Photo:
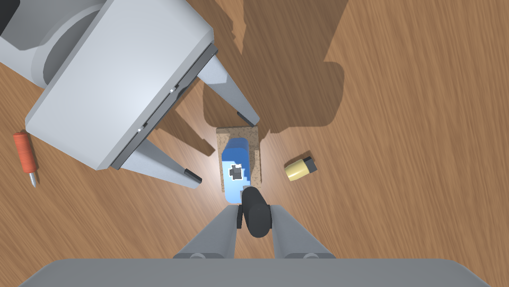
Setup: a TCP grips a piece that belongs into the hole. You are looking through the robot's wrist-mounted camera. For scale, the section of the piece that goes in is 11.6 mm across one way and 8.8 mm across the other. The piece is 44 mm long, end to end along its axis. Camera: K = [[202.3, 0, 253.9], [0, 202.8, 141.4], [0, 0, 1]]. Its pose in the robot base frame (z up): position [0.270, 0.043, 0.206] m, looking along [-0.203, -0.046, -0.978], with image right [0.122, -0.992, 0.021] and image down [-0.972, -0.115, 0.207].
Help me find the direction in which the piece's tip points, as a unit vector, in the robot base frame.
[-0.17, 0.12, -0.98]
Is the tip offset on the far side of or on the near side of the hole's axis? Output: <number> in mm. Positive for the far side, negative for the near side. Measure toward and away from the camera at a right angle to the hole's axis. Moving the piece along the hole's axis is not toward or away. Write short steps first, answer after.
Tip at (247, 193), hole at (236, 172)
Gap along the axis ≈ 19.2 mm
Pushed straight in, it lands at (247, 182)
Its miss has a component of 9.3 px to the far side
Scale that way ≈ 1.19 px/mm
Offset = 9.3 / 1.19 = 7.8 mm
So: 7.8
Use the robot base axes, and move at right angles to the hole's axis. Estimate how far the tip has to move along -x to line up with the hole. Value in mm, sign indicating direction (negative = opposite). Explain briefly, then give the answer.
Move right ≈ -9.6 mm, along [0.02, -1.00, 0.00]
Move to the far side ≈ -7.8 mm, along [-1.00, -0.02, 0.00]
x: -9.6 × 0.02 + -7.8 × -1.0 = 7.6 mm
So: -7.6
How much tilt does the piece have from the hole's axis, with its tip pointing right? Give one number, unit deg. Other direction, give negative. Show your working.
Tip at (247, 193)
30 mm back along its center line: (254, 209)
If it were straight, that would be at (247, 217)
The difference has a component of 6.8 px right
At about 1.78 px/mm, that's 6.8 / 1.78 = 3.8 mm
Its back end leans asin(3.8 / 30) = 7° that way, so its tip points left
So: -7
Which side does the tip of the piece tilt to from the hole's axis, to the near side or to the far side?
Far side
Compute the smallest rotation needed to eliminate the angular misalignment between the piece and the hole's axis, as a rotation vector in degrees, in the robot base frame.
[-7, -10, 0]
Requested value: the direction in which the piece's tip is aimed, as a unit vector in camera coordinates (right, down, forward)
[-0.16, -0.06, 0.98]
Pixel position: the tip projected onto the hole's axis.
(235, 181)
